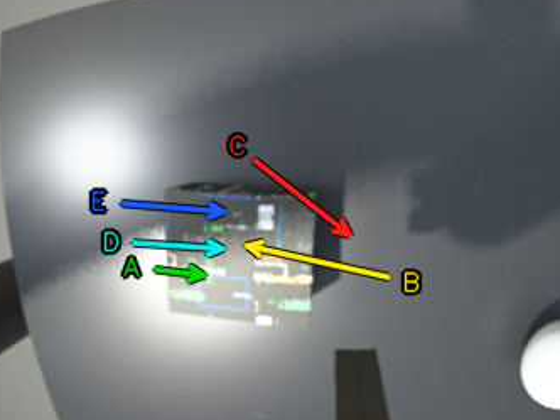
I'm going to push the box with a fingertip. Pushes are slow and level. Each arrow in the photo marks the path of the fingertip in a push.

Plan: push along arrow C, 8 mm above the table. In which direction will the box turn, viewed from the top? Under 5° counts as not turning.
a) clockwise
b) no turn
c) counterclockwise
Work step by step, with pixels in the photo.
The push goes from (254, 160) to (348, 234).
In the photo, it goes mostly right.
The center of mass is at (244, 249). Projected to the push's height, it's at (249, 243).
The push's line passes above the center of mass.
Pushing right, above the center of mass, turns it clockwise.
Answer: a
